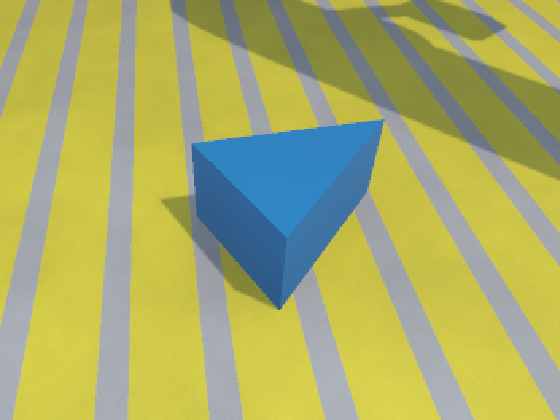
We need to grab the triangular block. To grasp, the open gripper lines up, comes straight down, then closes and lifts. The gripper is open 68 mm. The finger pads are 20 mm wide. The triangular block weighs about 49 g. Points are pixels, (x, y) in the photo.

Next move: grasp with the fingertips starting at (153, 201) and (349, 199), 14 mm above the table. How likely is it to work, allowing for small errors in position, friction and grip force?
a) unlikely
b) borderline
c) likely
a
